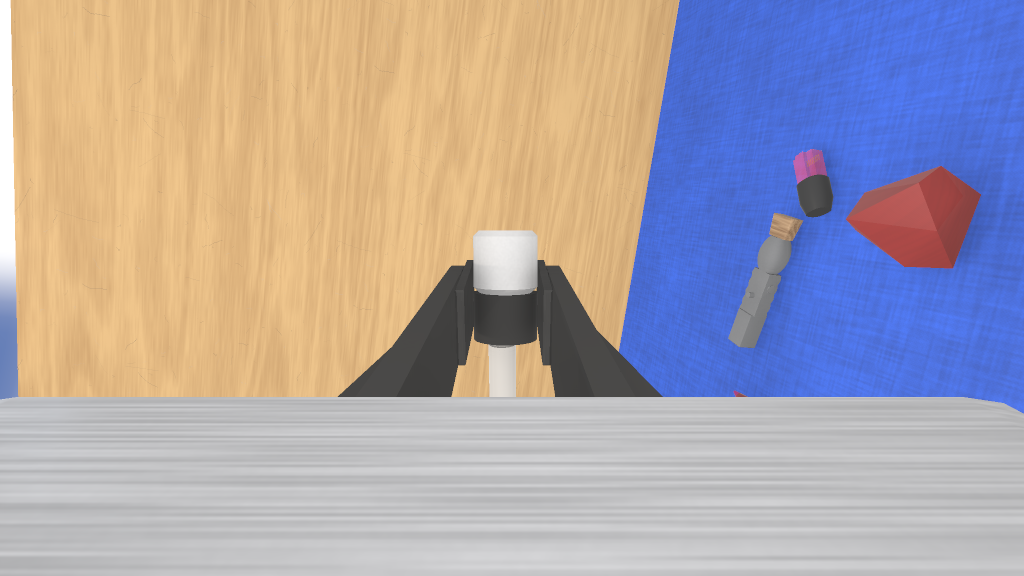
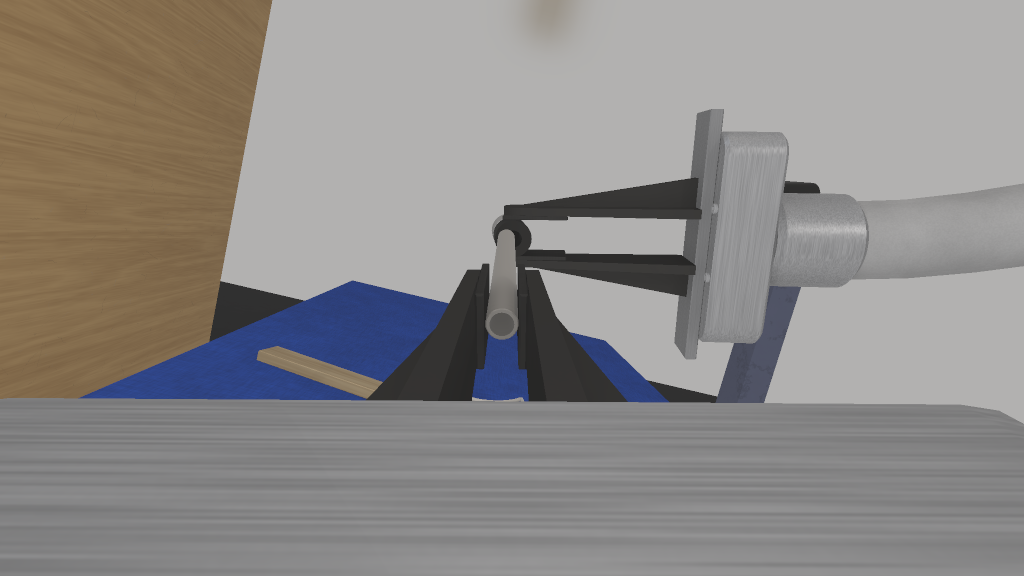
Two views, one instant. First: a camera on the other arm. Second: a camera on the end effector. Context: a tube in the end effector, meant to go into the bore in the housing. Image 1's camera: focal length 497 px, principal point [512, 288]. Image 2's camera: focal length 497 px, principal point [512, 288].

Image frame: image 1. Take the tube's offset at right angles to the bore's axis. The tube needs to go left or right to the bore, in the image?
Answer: Right
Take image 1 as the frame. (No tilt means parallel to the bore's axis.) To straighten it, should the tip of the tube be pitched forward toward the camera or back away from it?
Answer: The tip should be pitched back away from the camera.
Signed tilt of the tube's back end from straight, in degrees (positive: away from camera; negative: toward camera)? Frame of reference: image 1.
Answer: +5°
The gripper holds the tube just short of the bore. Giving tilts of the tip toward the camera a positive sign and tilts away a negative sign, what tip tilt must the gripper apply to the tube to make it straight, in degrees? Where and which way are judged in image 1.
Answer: -5°
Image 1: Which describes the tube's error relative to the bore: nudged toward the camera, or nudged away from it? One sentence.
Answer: It's nudged away from the camera.
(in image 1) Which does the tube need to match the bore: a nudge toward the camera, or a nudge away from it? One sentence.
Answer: It needs a nudge toward the camera.
